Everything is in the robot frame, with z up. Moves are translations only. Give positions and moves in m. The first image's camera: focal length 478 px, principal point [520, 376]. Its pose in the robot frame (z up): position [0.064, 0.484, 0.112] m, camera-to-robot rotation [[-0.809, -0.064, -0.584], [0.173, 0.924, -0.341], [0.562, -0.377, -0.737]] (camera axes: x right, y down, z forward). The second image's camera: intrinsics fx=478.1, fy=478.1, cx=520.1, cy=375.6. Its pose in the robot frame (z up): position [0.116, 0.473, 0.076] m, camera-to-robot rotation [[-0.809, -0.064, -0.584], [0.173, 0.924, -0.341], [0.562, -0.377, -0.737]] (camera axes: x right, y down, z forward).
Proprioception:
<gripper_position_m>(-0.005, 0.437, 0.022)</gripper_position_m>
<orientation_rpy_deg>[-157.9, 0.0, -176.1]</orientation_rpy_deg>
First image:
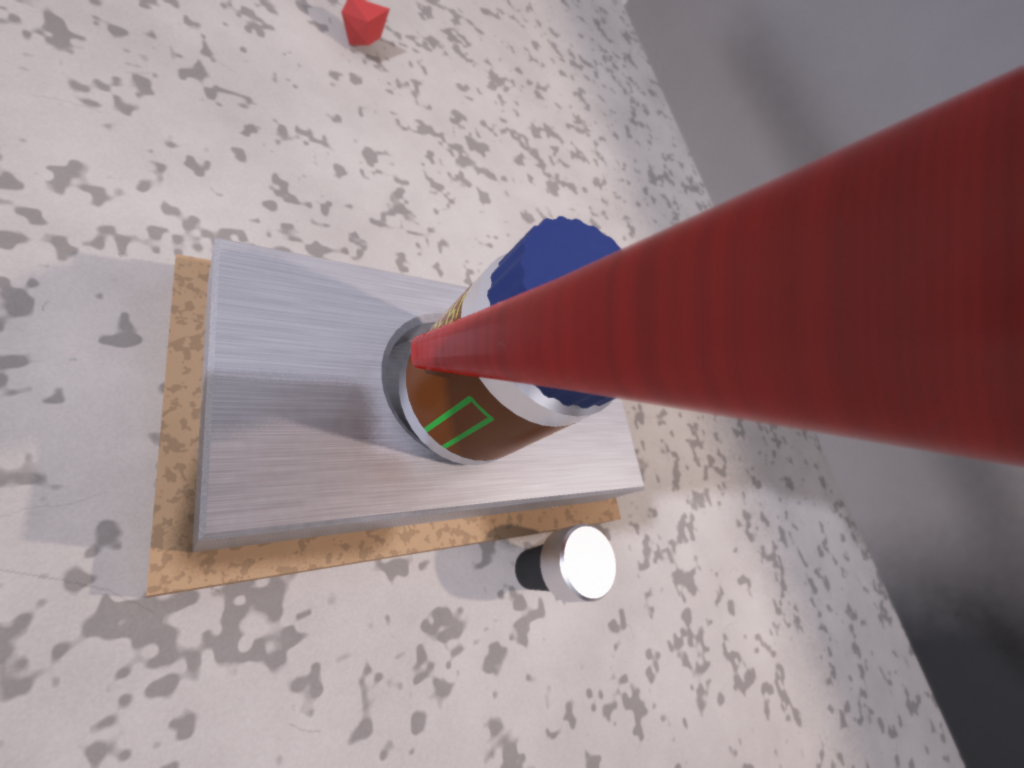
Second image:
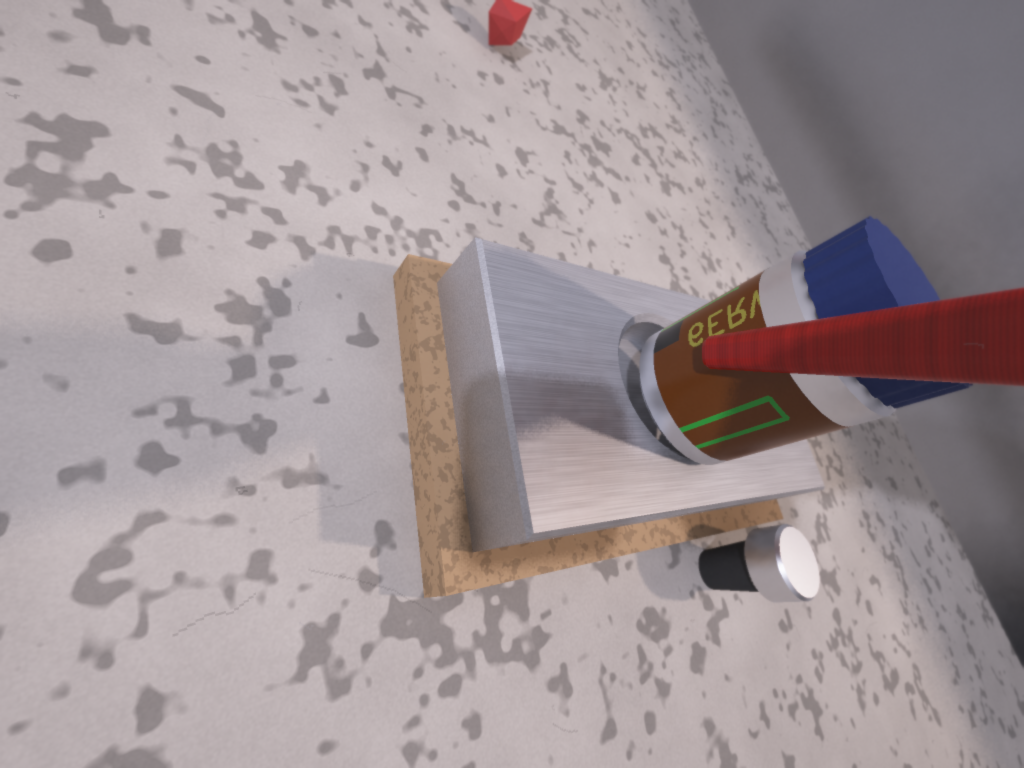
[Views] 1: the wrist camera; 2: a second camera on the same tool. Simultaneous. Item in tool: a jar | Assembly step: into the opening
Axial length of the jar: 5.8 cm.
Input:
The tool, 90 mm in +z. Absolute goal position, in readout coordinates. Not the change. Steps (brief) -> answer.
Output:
Now at (-0.005, 0.437, 0.022)
Move by (0.000, 0.000, 0.090)
x: -0.005 + 0.000 = -0.005
y: 0.437 + 0.000 = 0.437
z: 0.022 + 0.090 = 0.112
Answer: (-0.005, 0.437, 0.112)
